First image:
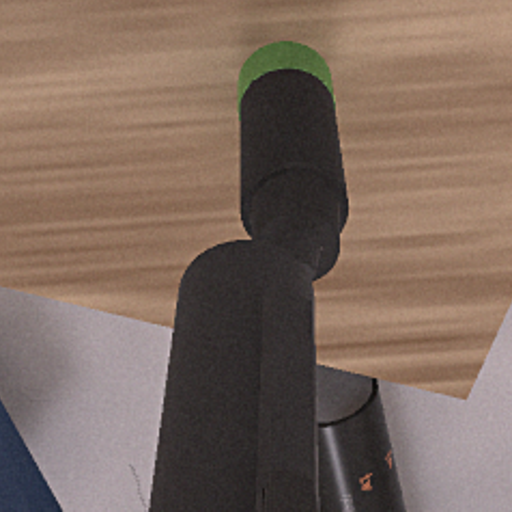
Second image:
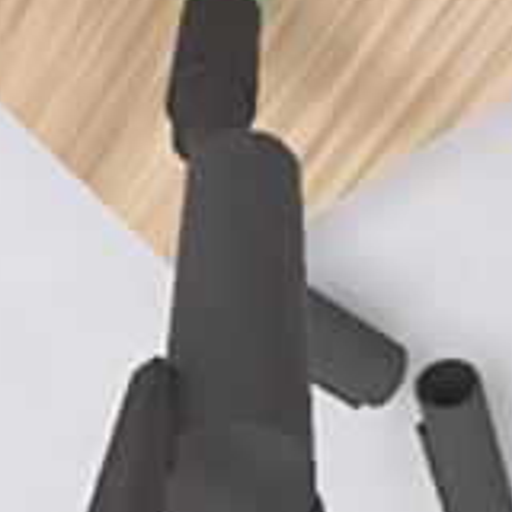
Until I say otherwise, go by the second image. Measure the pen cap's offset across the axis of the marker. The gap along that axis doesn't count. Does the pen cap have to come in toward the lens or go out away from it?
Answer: out

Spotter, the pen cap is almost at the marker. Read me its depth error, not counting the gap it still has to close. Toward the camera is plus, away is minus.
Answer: +5 mm

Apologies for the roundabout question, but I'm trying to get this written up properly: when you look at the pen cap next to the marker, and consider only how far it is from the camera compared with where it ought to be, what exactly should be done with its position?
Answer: Move it farther from the camera

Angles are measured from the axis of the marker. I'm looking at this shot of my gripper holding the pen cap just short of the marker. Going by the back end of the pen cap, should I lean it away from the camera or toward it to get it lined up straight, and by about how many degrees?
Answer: Away from the camera, 2°

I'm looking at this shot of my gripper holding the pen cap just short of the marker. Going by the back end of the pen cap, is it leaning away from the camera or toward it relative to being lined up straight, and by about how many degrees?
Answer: Toward the camera, 2°

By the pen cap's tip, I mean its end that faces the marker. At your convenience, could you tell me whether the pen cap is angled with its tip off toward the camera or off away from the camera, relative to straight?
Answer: Away

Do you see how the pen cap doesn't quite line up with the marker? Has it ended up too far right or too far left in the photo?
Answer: It's ended up too far right.

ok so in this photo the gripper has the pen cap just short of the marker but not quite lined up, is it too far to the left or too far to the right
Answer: too far to the right

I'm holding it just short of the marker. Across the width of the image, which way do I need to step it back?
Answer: To the left.
